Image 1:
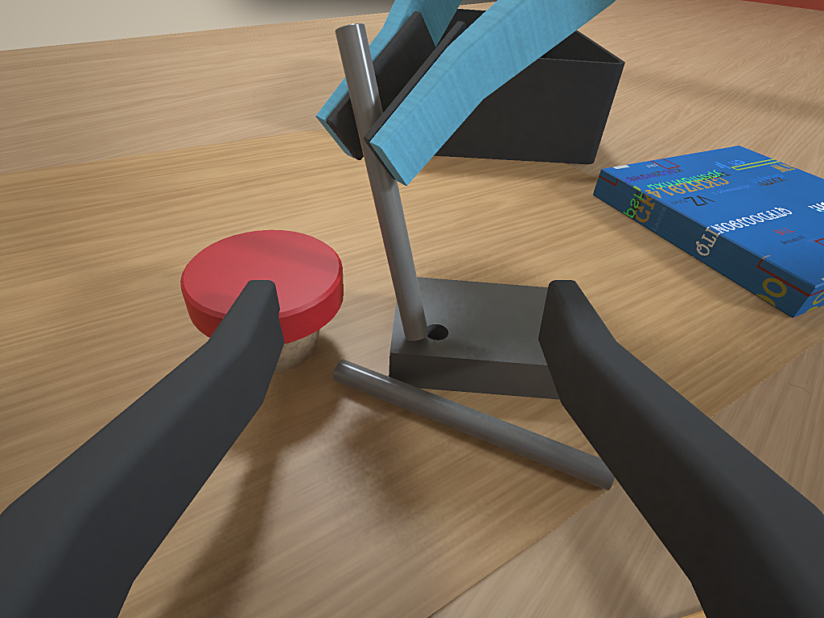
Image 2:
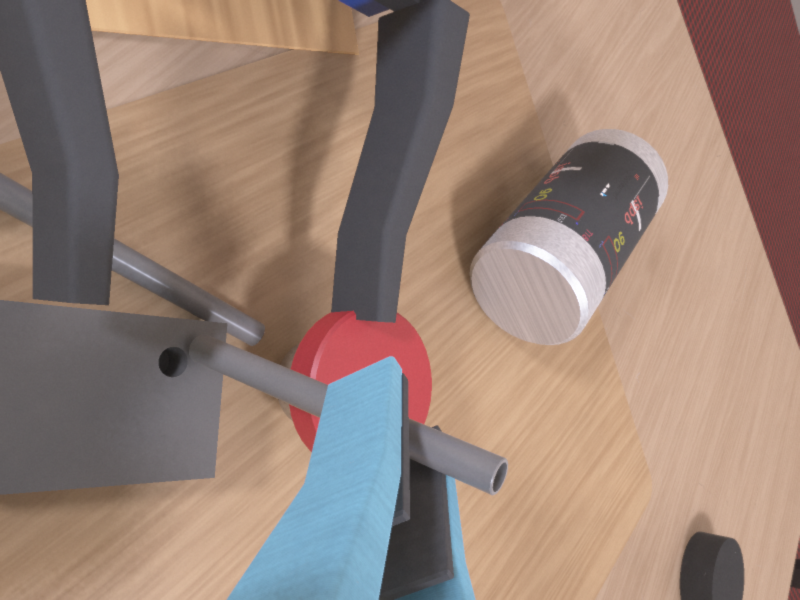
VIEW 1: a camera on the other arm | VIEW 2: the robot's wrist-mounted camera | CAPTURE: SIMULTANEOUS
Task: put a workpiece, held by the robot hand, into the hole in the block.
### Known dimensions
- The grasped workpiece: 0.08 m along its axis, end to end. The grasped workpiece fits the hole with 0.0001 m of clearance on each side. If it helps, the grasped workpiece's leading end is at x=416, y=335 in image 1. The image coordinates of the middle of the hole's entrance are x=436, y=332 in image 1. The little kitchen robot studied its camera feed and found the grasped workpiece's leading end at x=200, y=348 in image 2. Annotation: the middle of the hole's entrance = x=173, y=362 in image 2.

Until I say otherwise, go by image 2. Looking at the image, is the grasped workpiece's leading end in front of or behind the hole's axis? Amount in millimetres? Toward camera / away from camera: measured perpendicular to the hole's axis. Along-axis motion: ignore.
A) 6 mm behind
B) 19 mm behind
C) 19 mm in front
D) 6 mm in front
A
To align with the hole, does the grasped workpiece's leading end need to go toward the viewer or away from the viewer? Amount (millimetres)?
toward, 6 mm
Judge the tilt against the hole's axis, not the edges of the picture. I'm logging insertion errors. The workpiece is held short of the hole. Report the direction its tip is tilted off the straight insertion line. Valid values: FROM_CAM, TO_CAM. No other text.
TO_CAM
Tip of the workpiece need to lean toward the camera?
No
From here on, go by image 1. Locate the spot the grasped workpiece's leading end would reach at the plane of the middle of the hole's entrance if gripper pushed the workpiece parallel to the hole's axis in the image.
x=416, y=338
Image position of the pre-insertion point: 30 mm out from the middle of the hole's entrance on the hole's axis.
x=447, y=247
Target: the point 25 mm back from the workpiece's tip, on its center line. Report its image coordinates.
x=399, y=254
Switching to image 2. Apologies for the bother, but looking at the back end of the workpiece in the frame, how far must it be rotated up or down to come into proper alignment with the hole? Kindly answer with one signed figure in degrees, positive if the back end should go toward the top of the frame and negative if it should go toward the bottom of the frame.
+16°
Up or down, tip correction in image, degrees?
Down 16°
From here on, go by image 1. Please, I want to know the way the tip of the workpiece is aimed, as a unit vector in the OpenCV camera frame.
[0.20, 0.90, 0.38]
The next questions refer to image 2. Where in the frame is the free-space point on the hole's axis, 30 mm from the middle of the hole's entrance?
x=239, y=365
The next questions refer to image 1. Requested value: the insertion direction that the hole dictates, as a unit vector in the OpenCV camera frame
[-0.06, 0.77, 0.63]
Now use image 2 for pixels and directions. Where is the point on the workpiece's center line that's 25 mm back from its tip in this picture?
x=275, y=380
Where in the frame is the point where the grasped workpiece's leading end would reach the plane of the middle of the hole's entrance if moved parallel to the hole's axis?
x=197, y=348
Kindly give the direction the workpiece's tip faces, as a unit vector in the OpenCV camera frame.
[-0.82, -0.25, 0.51]
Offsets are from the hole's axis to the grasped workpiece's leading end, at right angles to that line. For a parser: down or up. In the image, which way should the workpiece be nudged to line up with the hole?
down
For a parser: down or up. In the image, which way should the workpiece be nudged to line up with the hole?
down
